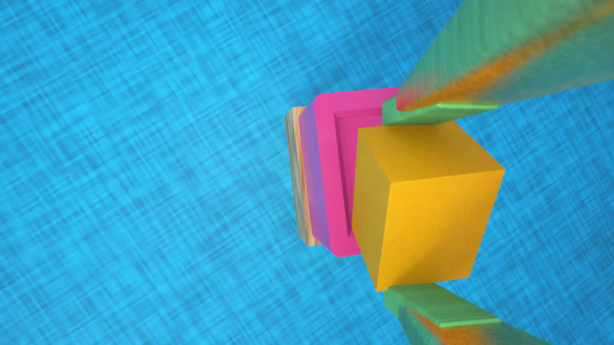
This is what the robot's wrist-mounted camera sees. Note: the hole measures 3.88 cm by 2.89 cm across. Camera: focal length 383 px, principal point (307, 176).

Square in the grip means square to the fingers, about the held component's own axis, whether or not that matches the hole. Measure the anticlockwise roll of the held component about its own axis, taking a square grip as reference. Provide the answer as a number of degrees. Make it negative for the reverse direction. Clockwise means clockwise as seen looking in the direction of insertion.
7

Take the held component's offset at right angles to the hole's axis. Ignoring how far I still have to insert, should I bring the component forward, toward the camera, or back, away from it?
I should bring it back.

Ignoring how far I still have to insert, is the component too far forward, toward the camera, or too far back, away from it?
It's too far forward.

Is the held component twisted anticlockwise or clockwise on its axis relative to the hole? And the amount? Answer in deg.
0°

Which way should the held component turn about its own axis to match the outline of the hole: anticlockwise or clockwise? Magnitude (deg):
0°

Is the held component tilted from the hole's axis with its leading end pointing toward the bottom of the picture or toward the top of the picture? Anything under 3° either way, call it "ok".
Up

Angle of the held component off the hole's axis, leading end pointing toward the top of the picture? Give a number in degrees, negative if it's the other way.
34

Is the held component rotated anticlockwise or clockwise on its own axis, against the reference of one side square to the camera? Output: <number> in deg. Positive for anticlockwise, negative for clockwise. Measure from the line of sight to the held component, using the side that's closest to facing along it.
-32

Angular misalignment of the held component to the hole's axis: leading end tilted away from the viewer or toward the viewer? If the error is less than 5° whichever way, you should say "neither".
neither

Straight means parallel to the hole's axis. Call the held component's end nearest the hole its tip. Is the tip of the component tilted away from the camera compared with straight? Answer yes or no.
no
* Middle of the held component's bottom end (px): (397, 177)
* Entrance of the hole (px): (386, 169)
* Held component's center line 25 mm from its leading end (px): (431, 230)
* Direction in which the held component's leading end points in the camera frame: [-0.17, -0.57, 0.81]
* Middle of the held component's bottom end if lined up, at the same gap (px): (399, 168)
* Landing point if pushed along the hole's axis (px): (384, 177)
